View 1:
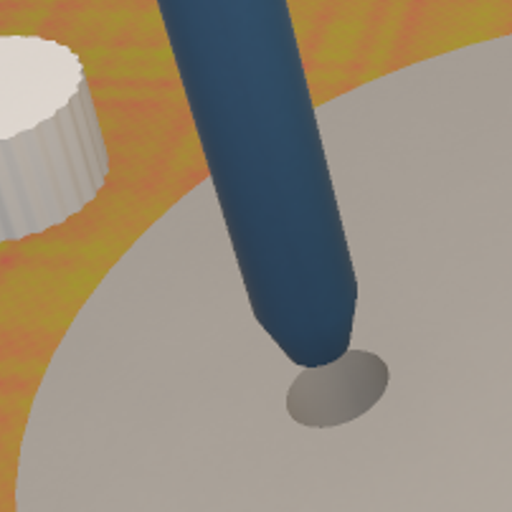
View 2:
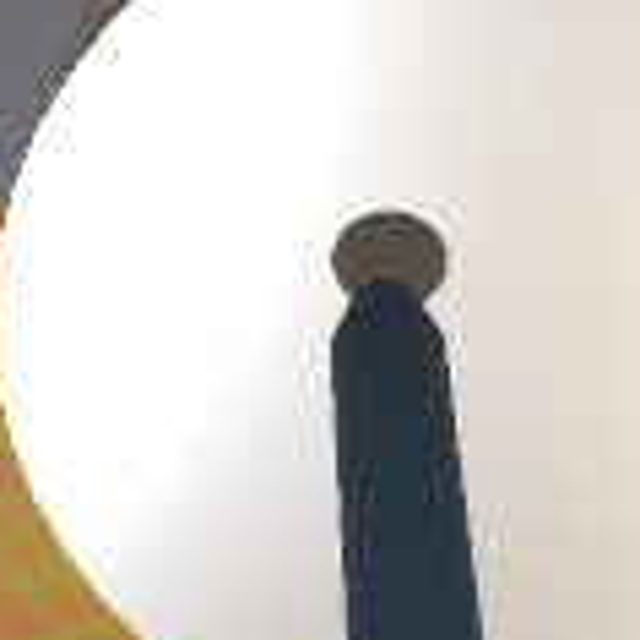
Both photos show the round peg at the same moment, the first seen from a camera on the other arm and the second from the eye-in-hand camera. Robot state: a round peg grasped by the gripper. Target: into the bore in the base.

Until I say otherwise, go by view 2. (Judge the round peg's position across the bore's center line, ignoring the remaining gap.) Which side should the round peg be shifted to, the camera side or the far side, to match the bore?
The camera side, 0.6 mm.

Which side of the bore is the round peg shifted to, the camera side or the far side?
The far side, 0.6 mm.

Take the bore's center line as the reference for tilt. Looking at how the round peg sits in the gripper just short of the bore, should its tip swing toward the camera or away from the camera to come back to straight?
Its tip should swing 5° away from the camera.

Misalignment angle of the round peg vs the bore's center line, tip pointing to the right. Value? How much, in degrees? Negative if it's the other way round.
-5

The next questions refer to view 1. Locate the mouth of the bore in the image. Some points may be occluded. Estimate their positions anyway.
(337, 387)

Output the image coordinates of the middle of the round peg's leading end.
(318, 345)

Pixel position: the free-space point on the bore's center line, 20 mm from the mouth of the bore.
(255, 209)

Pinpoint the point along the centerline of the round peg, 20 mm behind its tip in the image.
(263, 149)

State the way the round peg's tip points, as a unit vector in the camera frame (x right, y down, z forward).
[0.15, 0.78, 0.61]

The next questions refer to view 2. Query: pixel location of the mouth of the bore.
(389, 261)

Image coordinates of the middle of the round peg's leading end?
(383, 306)

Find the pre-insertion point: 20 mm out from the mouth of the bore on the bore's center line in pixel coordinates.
(384, 407)

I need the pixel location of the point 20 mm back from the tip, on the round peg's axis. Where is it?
(400, 484)

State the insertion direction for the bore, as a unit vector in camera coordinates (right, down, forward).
[0.10, -0.48, 0.87]

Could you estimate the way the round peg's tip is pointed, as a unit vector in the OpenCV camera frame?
[0.01, -0.56, 0.83]

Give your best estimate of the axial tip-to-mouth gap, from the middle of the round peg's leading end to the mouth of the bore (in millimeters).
5.6

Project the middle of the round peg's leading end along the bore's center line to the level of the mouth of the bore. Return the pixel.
(385, 268)

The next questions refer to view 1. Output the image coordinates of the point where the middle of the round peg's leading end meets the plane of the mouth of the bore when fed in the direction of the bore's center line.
(340, 392)

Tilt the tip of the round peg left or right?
Right
